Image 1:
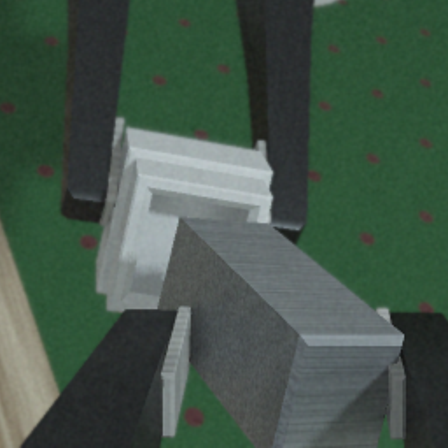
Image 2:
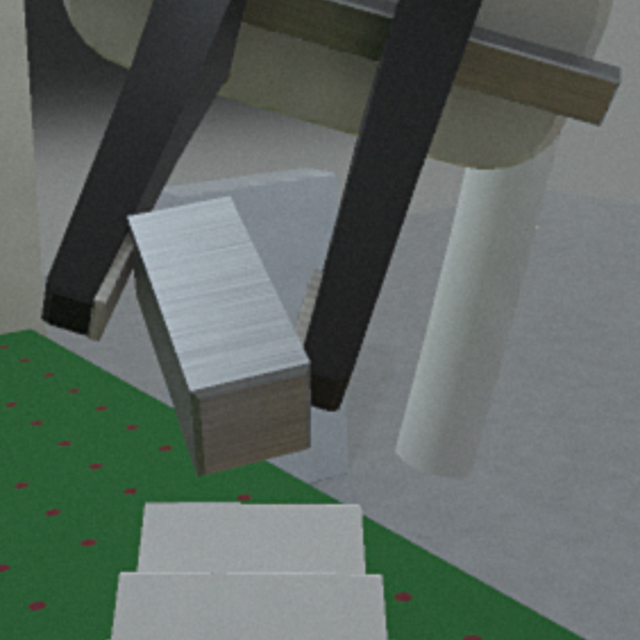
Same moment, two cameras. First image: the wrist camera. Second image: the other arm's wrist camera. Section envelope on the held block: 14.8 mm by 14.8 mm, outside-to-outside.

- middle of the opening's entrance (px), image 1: (191, 253)
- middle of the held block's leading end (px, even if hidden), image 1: (210, 266)
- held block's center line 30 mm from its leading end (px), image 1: (312, 370)
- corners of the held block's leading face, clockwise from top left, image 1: (181, 220), (259, 226), (238, 310), (159, 309)
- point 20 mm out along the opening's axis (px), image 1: (204, 306)
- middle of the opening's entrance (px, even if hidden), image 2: (254, 570)
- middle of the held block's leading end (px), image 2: (254, 425)
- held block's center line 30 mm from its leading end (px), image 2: (192, 272)
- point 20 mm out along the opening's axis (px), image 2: (257, 435)
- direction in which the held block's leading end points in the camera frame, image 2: [0.29, 0.53, -0.80]
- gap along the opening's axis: 17.2 mm
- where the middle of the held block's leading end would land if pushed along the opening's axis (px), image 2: (251, 542)
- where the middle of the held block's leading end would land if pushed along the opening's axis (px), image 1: (198, 225)
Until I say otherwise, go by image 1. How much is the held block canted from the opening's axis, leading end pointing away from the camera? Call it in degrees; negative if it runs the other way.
-8.2
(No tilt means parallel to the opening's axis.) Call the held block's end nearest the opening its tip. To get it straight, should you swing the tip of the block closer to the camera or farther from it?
farther
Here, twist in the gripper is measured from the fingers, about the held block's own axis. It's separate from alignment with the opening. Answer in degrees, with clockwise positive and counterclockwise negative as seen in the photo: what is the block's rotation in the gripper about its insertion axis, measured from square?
+15.1°
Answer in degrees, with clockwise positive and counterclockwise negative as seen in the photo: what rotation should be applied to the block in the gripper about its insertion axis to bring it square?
-15.1°
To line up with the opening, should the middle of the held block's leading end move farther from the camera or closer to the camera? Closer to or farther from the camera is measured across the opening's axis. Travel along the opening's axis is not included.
farther
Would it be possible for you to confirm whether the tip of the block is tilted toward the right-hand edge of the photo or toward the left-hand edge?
It is tilted toward the left-hand edge.
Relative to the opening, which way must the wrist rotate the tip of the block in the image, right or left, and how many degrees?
Right, 15.9 degrees
